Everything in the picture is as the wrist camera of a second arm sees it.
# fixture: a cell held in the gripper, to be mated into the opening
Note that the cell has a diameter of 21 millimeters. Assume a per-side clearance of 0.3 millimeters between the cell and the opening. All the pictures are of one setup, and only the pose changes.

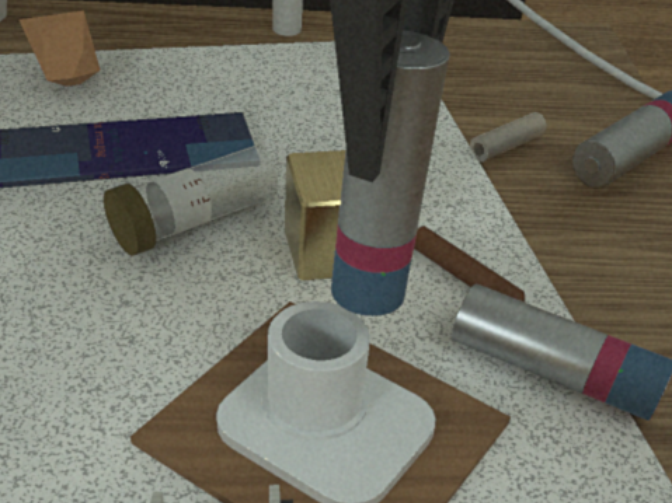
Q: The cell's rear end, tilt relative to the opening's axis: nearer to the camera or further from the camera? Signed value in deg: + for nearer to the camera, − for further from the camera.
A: -3

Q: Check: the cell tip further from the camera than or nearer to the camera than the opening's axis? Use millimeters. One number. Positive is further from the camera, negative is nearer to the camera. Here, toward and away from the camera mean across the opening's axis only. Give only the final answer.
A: 6
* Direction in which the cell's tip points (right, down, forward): [-0.09, 0.70, 0.70]

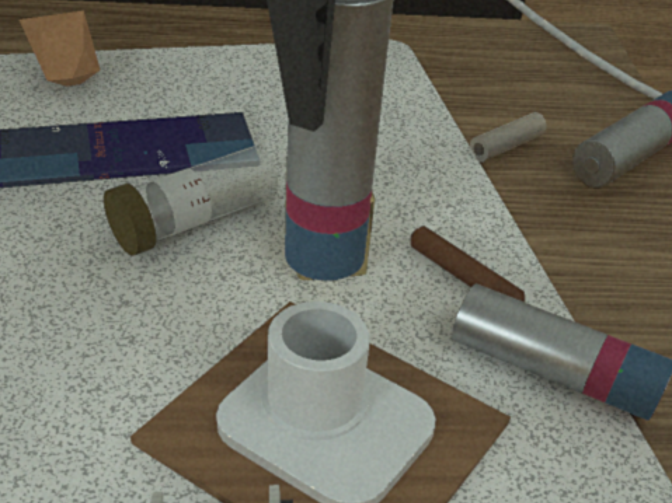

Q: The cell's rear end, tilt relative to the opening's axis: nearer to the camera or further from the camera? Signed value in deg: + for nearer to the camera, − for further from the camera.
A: 0

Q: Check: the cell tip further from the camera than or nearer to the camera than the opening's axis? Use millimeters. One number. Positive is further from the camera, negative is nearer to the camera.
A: 0
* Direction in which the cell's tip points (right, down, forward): [-0.07, 0.67, 0.74]

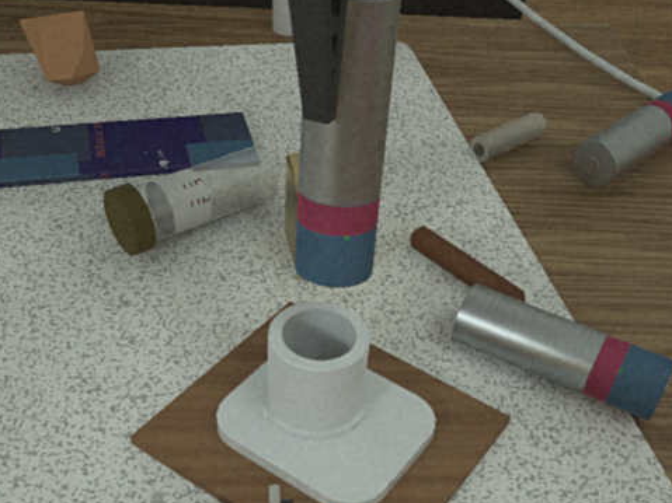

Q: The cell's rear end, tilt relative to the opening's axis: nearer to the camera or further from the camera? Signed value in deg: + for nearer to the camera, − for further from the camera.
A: -11

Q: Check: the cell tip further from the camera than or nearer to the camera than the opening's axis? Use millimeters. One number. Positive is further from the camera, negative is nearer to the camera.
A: 2
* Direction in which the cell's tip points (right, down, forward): [-0.07, 0.80, 0.60]

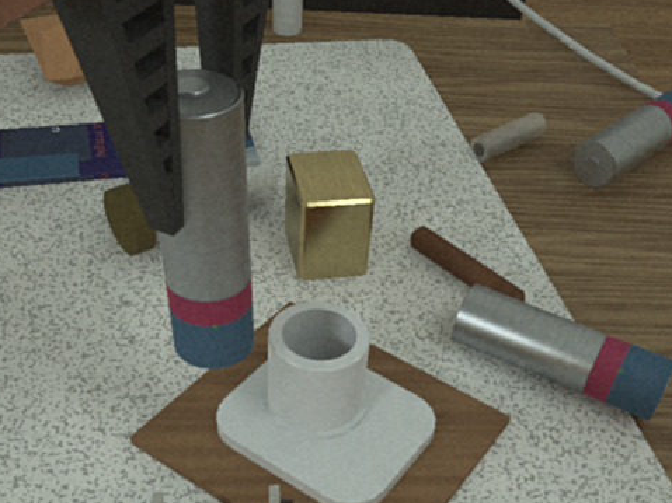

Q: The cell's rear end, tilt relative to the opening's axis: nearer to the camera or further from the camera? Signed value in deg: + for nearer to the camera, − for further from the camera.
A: -1

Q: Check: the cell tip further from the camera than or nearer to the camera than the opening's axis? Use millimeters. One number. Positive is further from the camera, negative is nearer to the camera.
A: -15
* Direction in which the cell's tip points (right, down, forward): [-0.04, 0.68, 0.73]

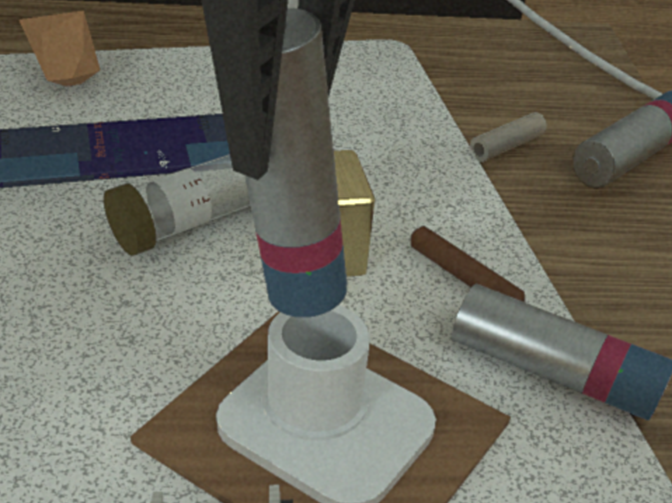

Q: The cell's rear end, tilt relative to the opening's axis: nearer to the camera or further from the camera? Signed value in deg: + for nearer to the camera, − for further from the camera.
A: 1

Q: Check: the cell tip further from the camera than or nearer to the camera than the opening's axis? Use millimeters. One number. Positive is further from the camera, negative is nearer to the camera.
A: -7
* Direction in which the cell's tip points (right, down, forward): [0.08, 0.66, 0.74]

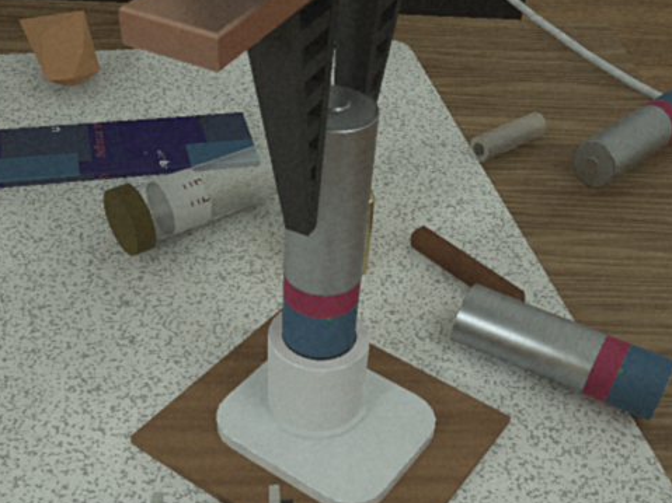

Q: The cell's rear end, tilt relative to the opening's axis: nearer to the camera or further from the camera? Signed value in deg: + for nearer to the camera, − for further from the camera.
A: 0

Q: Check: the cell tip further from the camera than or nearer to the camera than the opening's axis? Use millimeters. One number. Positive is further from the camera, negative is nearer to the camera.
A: 0
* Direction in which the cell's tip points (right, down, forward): [-0.07, 0.67, 0.74]

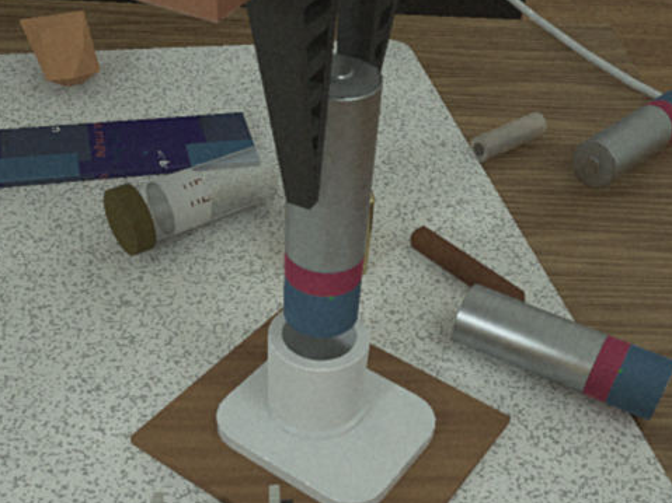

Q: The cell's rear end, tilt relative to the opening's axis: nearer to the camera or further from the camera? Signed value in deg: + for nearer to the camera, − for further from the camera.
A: 0

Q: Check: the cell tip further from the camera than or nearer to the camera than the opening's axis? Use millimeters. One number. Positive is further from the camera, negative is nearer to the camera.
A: 0
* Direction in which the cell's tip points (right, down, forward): [-0.07, 0.67, 0.74]

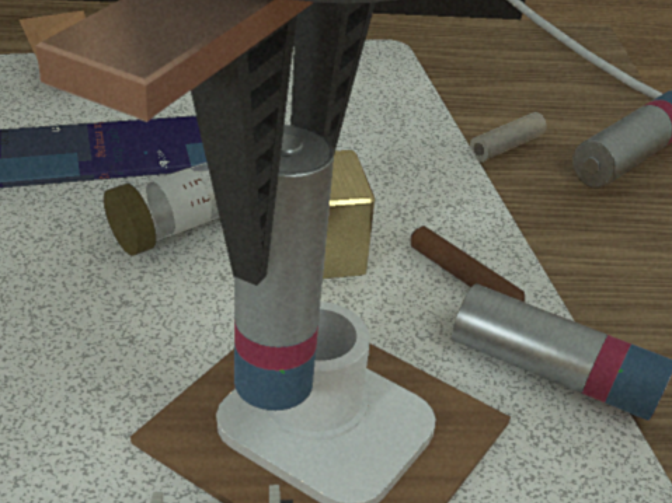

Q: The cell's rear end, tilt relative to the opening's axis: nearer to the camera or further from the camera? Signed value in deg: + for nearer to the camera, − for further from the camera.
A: -2

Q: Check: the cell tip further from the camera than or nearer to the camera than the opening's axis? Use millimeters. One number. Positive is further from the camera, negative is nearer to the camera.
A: -21
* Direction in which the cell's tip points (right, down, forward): [-0.09, 0.69, 0.72]
